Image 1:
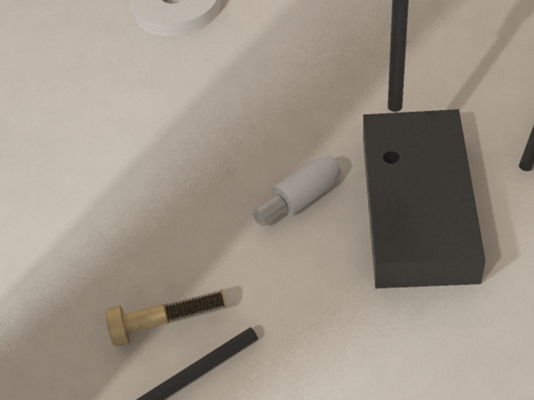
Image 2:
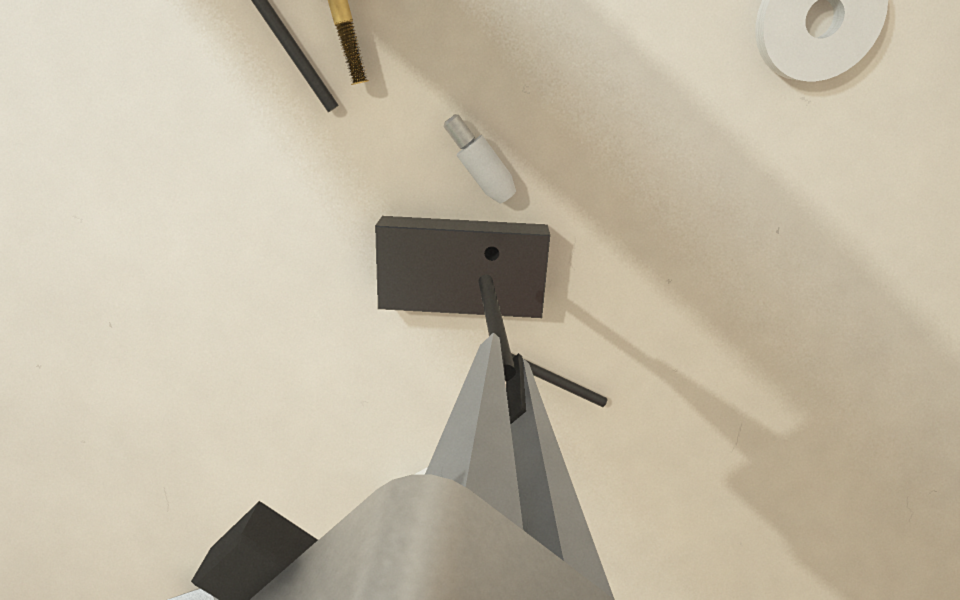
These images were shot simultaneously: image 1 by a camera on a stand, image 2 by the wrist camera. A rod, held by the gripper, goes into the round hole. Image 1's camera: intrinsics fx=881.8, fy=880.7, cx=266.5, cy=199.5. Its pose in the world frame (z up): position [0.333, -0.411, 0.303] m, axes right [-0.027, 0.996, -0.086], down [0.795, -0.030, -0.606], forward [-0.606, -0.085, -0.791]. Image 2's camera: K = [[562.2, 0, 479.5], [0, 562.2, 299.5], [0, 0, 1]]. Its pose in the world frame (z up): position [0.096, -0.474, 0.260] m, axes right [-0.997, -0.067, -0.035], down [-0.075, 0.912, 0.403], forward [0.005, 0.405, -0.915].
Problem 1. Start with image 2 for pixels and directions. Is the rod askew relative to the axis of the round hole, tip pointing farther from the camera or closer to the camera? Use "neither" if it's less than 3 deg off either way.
neither

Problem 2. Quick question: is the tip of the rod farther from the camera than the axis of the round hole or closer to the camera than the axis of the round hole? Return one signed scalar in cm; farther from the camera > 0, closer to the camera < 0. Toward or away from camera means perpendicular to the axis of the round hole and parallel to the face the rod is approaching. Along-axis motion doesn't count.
0.05

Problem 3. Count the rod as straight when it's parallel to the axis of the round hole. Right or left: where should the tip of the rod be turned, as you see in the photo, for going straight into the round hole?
right

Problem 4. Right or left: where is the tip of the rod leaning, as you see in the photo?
left
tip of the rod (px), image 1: [394, 107]
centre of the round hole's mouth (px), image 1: [391, 157]
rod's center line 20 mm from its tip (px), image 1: [397, 65]
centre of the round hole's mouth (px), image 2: [491, 253]
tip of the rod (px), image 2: [485, 281]
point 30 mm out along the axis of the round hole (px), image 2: [490, 277]
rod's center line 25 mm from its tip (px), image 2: [491, 308]
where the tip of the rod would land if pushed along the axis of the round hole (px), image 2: [487, 254]
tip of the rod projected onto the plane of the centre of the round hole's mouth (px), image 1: [392, 160]

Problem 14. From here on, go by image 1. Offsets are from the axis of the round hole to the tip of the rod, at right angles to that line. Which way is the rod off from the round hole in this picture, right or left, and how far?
Right, 0.7 mm

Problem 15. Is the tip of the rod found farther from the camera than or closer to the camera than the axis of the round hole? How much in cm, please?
0.19 cm closer

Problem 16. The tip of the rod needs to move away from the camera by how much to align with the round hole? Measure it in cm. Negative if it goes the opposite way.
0.19

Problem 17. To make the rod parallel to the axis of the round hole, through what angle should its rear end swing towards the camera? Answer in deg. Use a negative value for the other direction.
6.6

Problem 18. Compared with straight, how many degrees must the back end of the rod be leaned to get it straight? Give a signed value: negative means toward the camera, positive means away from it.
-6.6°
